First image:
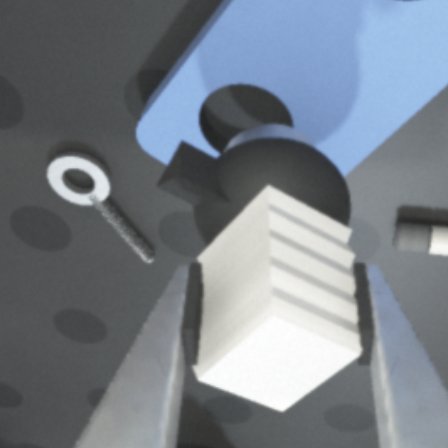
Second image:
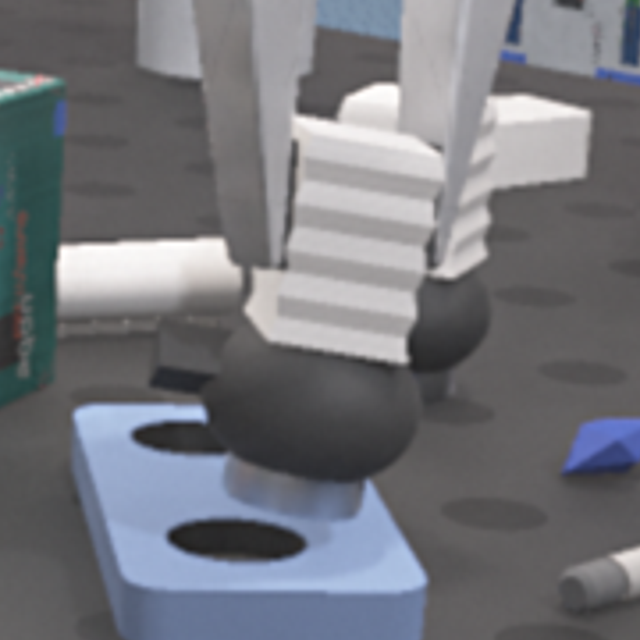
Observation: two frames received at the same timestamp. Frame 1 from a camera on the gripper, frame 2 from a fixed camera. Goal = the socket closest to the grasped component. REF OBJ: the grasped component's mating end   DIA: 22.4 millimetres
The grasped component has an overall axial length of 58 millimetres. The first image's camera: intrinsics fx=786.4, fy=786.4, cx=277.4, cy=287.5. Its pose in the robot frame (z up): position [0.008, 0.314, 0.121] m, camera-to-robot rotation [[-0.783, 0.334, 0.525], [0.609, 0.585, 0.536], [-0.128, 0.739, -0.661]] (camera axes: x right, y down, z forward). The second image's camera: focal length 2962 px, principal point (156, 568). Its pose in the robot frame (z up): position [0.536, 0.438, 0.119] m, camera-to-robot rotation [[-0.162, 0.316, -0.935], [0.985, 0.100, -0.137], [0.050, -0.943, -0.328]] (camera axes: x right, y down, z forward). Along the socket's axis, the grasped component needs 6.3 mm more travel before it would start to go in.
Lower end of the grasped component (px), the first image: (270, 160)
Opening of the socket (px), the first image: (245, 125)
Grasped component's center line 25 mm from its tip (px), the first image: (273, 237)
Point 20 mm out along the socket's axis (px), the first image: (231, 180)
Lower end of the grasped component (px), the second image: (290, 502)
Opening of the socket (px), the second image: (236, 540)
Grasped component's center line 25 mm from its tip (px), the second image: (321, 347)
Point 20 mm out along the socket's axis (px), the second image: (244, 418)
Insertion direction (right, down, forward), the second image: [-0.05, 0.94, 0.33]
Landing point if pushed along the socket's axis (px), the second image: (287, 540)
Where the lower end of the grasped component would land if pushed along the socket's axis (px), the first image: (273, 143)
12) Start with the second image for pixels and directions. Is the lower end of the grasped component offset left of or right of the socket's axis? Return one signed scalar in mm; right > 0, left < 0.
8.0
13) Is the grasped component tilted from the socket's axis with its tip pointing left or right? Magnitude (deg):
7° left
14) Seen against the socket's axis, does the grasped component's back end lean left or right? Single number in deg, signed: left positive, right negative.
-7
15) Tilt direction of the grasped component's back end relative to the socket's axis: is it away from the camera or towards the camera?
Away
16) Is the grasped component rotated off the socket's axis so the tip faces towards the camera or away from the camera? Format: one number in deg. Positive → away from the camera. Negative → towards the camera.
-5
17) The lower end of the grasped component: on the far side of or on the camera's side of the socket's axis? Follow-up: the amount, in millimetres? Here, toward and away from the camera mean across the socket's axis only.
1.5 mm to the far side
